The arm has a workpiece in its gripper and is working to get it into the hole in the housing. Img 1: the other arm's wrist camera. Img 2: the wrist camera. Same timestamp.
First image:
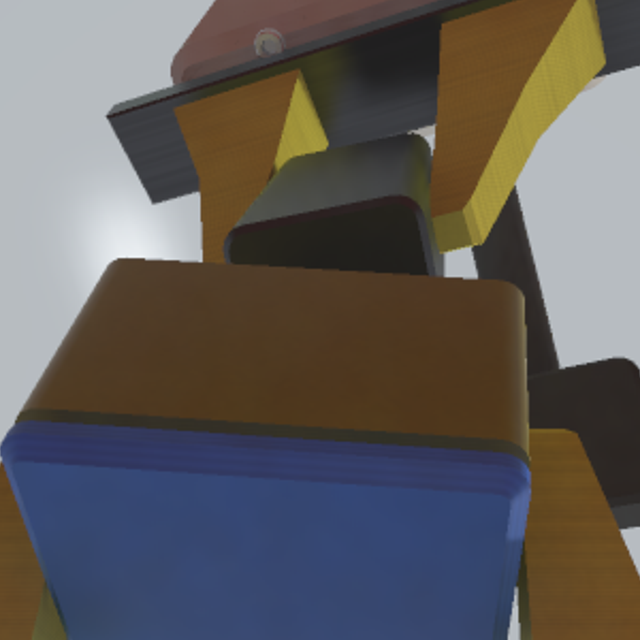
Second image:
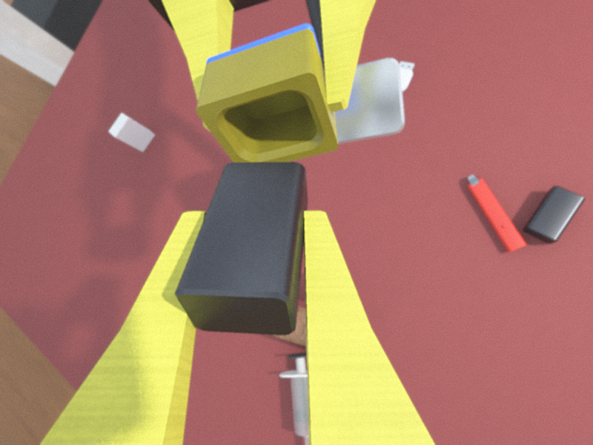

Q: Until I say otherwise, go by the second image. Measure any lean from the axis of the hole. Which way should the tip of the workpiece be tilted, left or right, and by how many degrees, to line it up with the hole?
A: Left, 7 degrees
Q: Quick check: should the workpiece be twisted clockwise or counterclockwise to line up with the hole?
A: counterclockwise
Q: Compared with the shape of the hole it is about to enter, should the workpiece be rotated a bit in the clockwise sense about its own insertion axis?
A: No
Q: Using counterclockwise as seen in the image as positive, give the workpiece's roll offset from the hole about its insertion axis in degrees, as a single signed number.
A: -14
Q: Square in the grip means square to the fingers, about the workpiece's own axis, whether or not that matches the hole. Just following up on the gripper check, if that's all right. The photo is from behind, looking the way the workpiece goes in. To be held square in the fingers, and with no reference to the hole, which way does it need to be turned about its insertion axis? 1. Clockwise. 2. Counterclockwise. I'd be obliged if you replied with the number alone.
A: 1
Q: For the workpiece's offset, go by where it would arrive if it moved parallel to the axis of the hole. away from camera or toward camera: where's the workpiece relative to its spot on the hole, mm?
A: away from camera, 1.5 mm
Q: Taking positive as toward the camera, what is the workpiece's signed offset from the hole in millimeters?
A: -1.5 mm
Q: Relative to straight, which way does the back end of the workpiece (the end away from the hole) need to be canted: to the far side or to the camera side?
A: Far side
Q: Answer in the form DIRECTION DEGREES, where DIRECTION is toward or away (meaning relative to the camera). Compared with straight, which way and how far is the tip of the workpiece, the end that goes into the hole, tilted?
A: away 12
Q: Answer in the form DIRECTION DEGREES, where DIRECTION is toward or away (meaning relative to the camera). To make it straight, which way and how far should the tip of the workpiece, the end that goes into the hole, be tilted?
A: toward 12
